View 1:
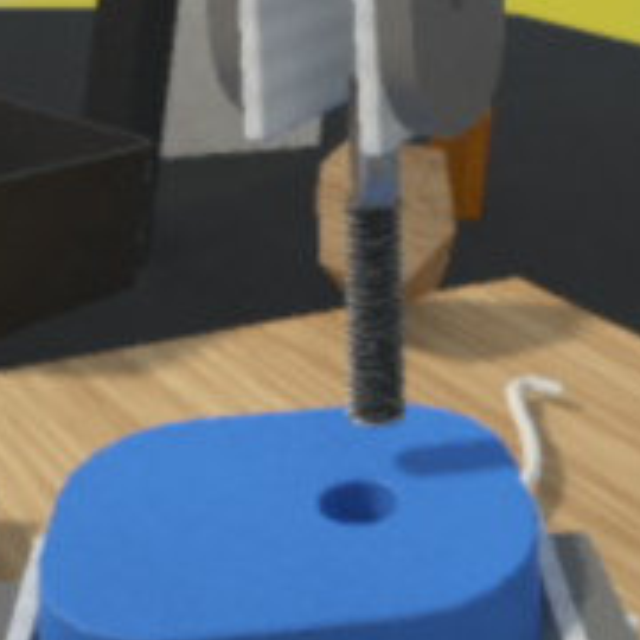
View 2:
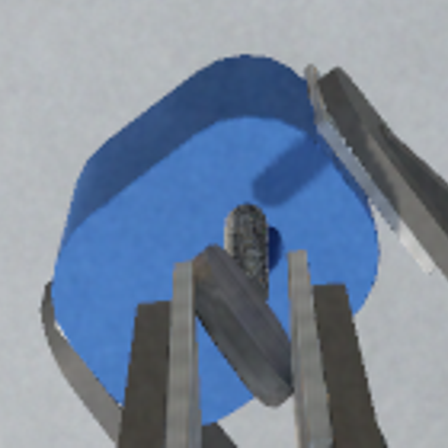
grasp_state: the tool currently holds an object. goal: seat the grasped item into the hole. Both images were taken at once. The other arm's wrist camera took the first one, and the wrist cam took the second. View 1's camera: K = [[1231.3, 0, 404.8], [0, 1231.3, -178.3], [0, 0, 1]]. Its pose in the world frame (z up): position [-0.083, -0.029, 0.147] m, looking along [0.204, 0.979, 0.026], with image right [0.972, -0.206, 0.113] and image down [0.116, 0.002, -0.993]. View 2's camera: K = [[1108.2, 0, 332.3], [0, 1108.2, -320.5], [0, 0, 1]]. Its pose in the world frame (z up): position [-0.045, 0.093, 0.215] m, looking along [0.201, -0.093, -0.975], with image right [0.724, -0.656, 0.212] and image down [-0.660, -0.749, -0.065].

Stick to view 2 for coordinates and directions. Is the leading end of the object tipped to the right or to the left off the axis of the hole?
right
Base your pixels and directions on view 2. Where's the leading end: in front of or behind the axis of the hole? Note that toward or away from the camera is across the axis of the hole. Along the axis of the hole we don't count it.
in front
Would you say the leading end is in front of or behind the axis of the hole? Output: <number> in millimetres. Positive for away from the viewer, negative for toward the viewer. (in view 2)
-4.2
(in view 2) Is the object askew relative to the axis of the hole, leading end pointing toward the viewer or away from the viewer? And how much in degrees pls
away, 5.7°
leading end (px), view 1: [375, 417]
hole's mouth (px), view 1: [359, 500]
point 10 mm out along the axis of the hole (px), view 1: [355, 340]
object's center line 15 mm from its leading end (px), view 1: [372, 184]
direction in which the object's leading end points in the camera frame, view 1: [0.02, 0.99, -0.10]
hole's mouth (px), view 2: [258, 249]
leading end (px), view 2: [246, 224]
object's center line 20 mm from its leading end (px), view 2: [242, 337]
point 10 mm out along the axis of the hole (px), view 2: [262, 311]
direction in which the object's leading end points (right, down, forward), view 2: [-0.06, 0.07, 1.00]
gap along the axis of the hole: 3.1 mm
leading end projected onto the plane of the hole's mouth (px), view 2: [245, 207]
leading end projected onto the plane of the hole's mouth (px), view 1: [377, 464]
